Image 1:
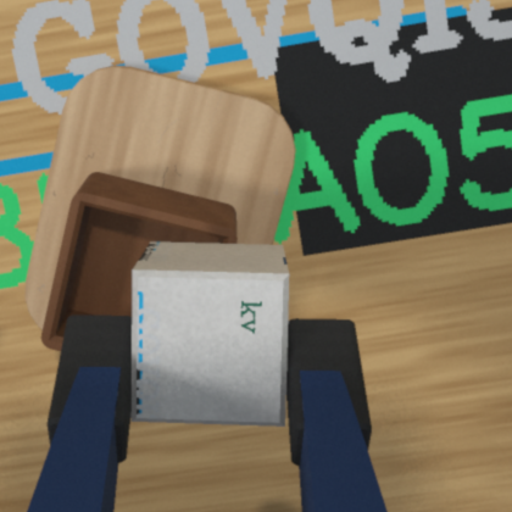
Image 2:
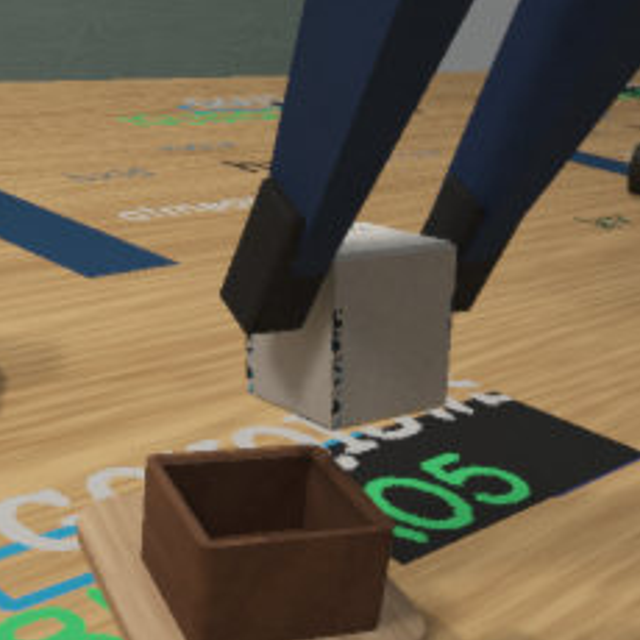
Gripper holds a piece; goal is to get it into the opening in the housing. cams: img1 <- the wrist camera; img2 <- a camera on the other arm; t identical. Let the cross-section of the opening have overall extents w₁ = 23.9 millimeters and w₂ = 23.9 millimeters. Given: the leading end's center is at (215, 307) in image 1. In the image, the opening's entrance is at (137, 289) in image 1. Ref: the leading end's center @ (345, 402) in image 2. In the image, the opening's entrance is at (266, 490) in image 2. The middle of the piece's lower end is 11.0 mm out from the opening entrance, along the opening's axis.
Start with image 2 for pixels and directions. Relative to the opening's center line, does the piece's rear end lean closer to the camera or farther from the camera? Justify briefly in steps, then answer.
If it were straight, the piece would be seen about 68° from end-on
It's seen about 73° from end-on
Its rear end leans 73 - 68 = 5° farther from the camera, so its leading end points closer to the camera
Final answer: Farther

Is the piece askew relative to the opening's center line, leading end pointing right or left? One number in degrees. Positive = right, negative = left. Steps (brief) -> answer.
Leading end at (345, 402)
20 mm back along its center line: (349, 263)
If it were straight, that would be at (363, 266)
The difference has a component of 13.7 px left
At about 7.28 px/mm, that's 13.7 / 7.28 = 1.9 mm
Its rear end leans asin(1.9 / 20) = 5° that way, so its leading end points right
Final answer: 5

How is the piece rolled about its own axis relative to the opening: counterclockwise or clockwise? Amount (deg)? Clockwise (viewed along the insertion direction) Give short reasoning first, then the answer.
Across its leading end, its midline runs from (291, 413) to (395, 392)
Matched to the opening, that would run from (284, 409) to (403, 396)
So it's rolled about 13° counterclockwise
Final answer: Counterclockwise, 13°

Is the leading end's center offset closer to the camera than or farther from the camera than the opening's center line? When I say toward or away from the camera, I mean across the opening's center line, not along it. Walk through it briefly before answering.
Image 2: leading end at (345, 402), opening at (266, 490)
Image 1: leading end at (215, 307), opening at (137, 289)
Let g be the gap along the axis, d the offset away from image 2's camera, and s the offset to the right in image 2
s ≈ 9.6 mm
In image 2 it looks 13.8 mm out along the axis: 0.9 g + 0.44 d - 0.01 s = 13.8
In image 1 it looks -0.6 mm out along the axis: 0.35 g - 0.86 d + 0.36 s = -0.6
Solving: g = 11.0 mm, d = 9.2 mm
Final answer: Farther
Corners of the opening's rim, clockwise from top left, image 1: (83, 206), (223, 240), (189, 369), (54, 337)
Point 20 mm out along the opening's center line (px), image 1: (124, 335)
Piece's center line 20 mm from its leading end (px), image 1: (210, 342)
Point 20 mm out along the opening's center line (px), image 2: (280, 357)
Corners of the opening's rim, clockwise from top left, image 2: (161, 460), (312, 450), (378, 522), (213, 538)
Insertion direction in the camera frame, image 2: [-0.11, 0.88, 0.47]
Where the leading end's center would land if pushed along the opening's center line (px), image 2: (336, 471)
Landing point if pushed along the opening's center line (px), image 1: (216, 284)
